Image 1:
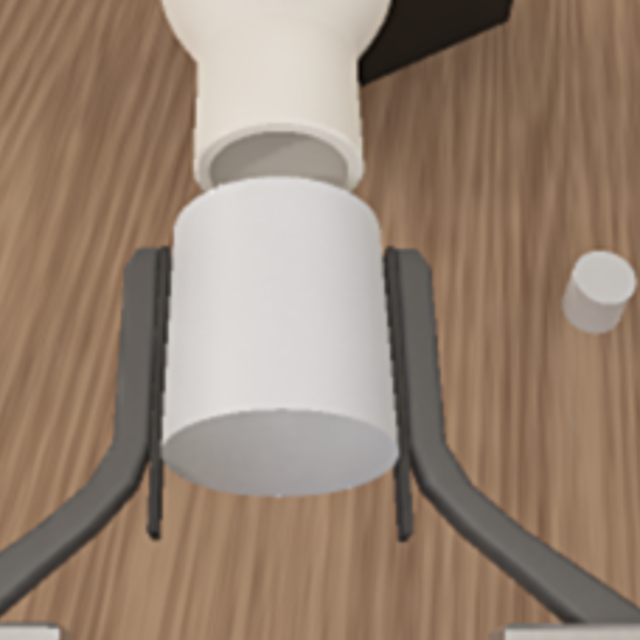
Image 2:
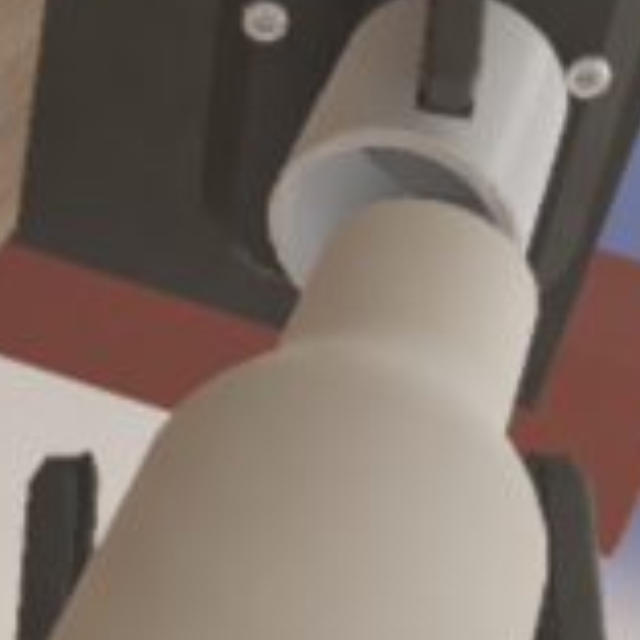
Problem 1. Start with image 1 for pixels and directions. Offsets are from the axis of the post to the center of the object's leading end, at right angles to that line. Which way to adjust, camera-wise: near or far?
Near.
